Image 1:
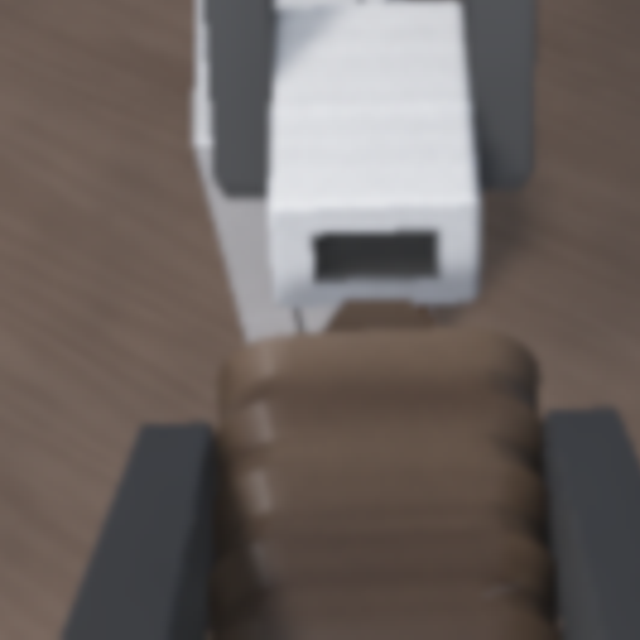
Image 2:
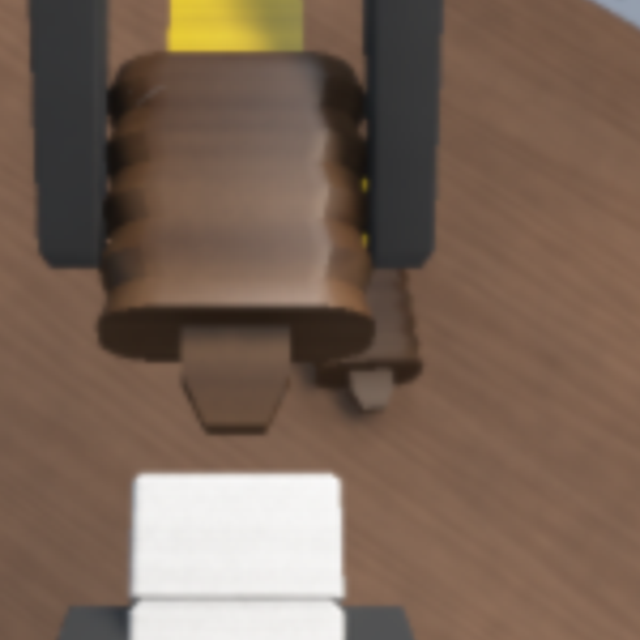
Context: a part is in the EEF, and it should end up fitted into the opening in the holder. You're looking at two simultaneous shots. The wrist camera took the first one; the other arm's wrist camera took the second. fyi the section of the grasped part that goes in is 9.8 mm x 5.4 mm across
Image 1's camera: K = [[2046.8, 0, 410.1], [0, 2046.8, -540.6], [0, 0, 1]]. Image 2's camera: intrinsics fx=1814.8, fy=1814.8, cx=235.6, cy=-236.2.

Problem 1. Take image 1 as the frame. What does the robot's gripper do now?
It's lined up and straight, so push it straight in.
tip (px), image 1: (376, 310)
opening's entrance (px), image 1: (375, 256)
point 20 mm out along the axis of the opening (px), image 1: (380, 474)
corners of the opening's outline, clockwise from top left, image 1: (315, 235), (434, 231), (434, 276), (317, 280)
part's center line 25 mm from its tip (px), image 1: (383, 608)
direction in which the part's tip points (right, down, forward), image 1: [-0.03, -0.49, 0.87]
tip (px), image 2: (236, 429)
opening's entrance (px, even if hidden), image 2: (236, 493)
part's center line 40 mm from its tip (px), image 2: (236, 22)
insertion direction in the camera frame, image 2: [0.00, 0.82, -0.57]
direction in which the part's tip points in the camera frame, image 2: [0.00, 0.82, -0.57]
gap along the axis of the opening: 5.4 mm
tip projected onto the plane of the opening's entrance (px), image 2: (236, 493)
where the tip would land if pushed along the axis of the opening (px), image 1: (375, 256)
